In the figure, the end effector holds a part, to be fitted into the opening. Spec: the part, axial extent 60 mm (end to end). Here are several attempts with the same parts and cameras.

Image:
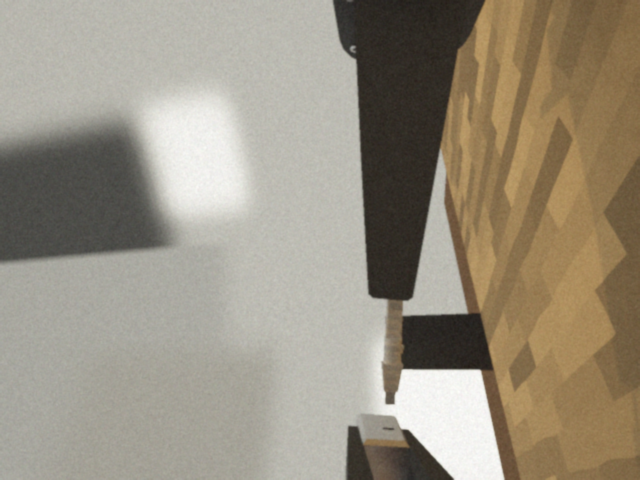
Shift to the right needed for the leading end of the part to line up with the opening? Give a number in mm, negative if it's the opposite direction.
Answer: 0.0
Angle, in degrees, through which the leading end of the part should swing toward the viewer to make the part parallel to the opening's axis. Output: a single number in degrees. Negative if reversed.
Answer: -0.3
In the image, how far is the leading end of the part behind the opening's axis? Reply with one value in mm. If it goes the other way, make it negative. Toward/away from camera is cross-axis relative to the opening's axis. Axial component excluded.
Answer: 0.0
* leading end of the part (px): (389, 404)

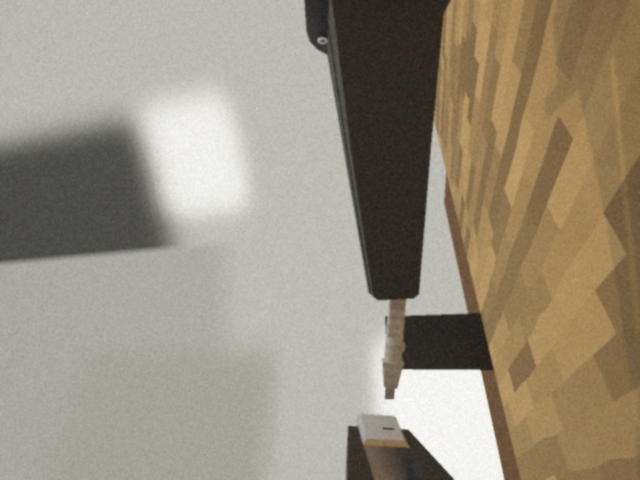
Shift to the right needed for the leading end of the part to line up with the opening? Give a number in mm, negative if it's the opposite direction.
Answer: 0.3
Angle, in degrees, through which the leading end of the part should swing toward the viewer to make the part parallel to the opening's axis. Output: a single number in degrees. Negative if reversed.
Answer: 7.0
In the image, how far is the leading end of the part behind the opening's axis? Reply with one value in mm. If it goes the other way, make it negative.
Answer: 1.6
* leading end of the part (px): (389, 399)

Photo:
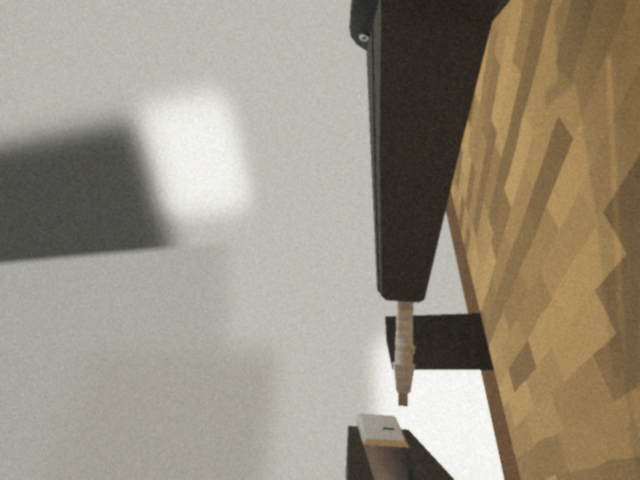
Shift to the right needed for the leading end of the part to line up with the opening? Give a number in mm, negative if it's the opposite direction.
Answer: -5.3
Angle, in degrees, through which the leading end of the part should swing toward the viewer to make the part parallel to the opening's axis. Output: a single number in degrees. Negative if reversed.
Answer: -4.6
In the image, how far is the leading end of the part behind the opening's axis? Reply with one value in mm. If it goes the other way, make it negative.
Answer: 1.4
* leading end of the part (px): (402, 406)

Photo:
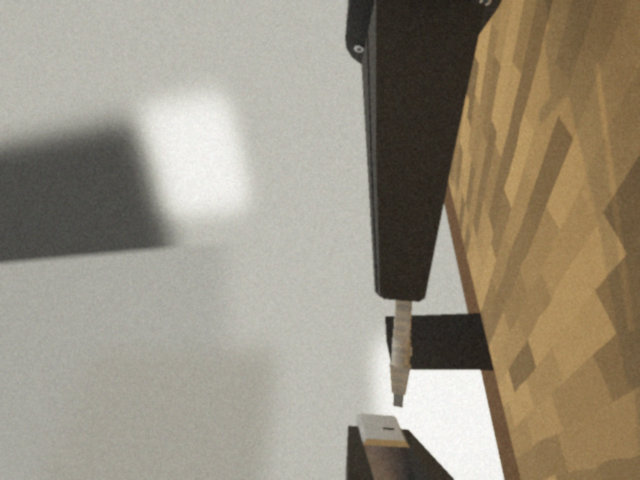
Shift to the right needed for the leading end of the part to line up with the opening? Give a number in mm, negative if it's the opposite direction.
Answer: -3.3
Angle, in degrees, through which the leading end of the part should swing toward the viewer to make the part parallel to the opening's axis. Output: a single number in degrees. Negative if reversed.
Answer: 0.0
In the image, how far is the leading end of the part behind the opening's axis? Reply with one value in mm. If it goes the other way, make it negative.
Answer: -1.3
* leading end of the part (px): (397, 406)

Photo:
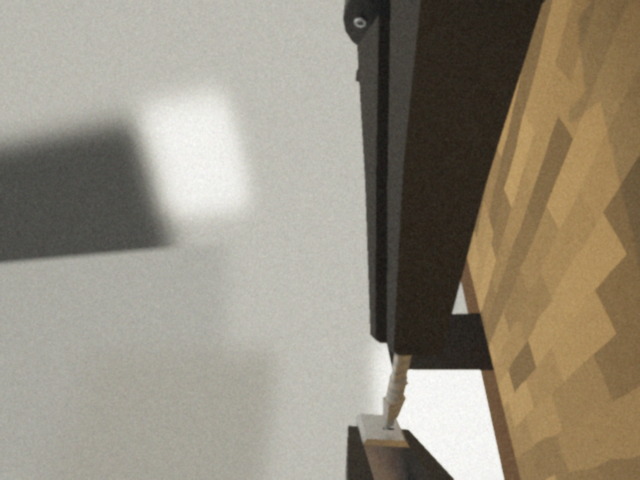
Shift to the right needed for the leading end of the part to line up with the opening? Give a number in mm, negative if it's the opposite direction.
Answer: 0.0
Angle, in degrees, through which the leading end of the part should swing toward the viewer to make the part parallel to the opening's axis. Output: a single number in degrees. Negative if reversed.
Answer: 25.7
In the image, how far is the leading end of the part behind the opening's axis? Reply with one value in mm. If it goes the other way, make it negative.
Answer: -2.4
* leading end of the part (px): (388, 426)

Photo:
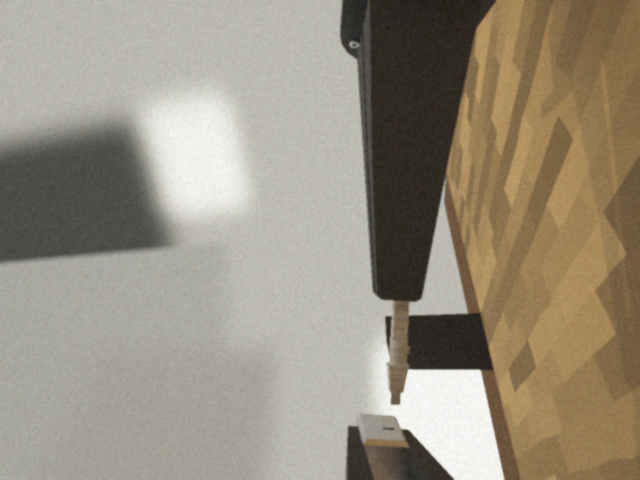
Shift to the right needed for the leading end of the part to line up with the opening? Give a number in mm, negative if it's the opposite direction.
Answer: -2.2
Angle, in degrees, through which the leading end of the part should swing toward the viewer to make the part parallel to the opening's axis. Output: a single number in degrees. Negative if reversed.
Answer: 1.3
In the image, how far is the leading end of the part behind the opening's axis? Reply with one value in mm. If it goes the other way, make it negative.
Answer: 0.5
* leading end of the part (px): (395, 404)

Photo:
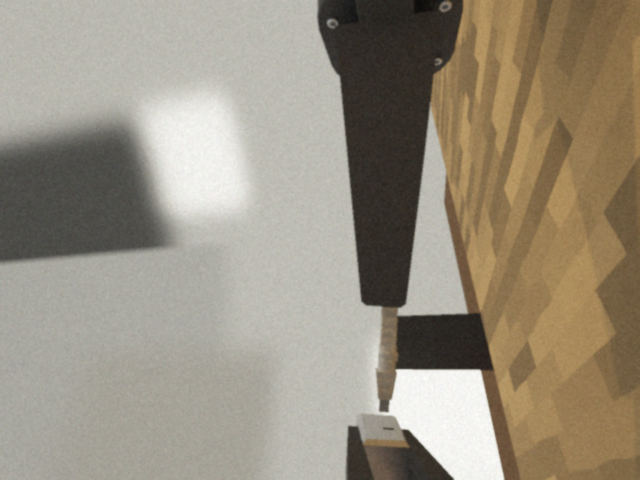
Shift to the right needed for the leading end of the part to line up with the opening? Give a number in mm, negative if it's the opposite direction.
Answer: 2.2
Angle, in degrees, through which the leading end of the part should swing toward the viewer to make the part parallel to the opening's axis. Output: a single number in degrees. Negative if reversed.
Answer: 0.0
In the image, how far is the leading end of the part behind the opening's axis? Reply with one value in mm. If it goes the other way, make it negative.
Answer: -0.5
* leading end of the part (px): (383, 412)

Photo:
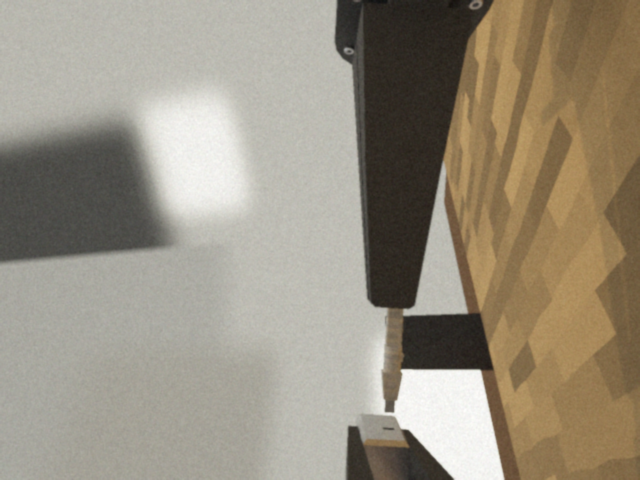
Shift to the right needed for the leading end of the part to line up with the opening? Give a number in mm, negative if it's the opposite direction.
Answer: 0.0
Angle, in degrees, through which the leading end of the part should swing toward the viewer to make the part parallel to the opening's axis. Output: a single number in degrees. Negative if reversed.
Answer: 0.0
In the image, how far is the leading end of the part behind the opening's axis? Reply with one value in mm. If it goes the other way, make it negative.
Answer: 0.0
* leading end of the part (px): (389, 412)
